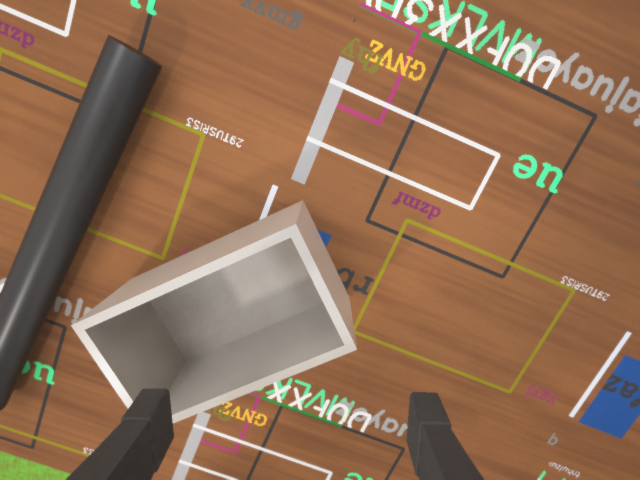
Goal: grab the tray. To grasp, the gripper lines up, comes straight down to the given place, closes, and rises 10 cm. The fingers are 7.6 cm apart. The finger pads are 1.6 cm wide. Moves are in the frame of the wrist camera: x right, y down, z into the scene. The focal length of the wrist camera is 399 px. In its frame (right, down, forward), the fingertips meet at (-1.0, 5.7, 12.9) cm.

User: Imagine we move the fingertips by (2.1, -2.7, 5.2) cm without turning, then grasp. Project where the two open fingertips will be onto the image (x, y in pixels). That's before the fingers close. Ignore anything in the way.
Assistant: (260, 305) and (428, 307)

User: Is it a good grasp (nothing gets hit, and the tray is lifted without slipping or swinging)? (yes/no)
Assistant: yes
